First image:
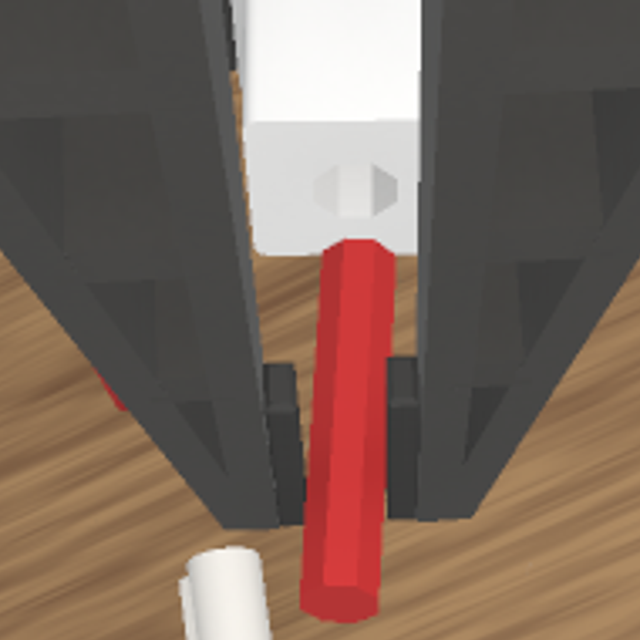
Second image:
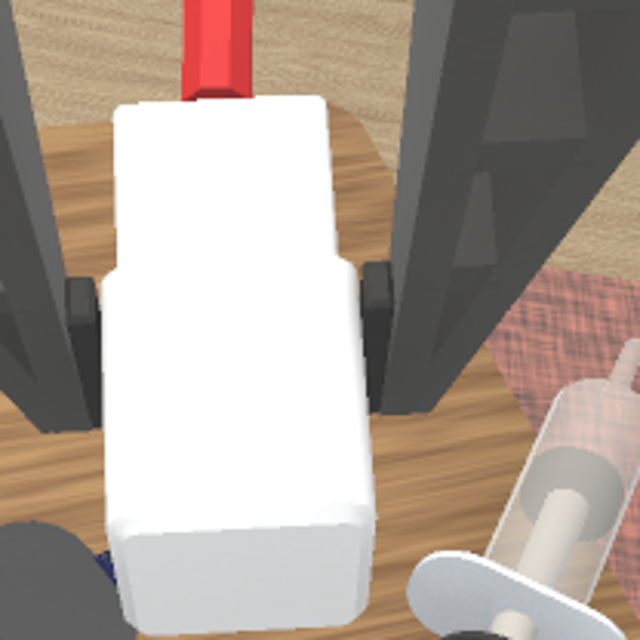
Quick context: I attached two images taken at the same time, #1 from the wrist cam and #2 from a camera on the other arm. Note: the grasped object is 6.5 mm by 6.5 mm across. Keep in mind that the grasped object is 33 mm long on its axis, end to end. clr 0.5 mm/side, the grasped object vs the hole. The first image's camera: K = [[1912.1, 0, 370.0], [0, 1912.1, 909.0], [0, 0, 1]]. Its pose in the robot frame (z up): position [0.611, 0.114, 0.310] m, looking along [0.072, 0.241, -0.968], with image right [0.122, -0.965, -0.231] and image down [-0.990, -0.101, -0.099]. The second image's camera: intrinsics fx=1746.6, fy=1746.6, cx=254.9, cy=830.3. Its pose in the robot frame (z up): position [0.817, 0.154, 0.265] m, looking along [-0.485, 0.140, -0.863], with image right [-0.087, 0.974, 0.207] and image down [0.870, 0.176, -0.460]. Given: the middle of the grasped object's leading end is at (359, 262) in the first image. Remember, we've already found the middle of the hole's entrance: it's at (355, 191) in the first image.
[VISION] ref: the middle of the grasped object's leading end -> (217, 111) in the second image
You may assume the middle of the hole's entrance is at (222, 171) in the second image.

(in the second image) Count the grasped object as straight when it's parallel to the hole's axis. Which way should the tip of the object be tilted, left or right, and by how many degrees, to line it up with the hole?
Right, 3 degrees

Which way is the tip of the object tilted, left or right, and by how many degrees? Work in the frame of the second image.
Left, 3 degrees

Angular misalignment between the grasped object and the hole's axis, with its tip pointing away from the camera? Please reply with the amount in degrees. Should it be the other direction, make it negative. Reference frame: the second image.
3
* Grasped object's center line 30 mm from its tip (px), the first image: (341, 569)
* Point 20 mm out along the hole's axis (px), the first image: (357, 393)
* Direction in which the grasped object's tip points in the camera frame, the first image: [0.05, -0.95, 0.31]
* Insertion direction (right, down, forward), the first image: [-0.01, -0.96, 0.26]
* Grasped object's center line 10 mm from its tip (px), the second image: (218, 21)
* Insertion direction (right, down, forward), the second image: [0.05, 0.95, -0.31]
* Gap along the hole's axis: 7 mm
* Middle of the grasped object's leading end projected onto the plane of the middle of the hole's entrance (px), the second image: (220, 173)
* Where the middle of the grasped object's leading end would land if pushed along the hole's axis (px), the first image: (358, 192)

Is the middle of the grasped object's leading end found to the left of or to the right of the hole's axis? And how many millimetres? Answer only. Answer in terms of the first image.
0 mm
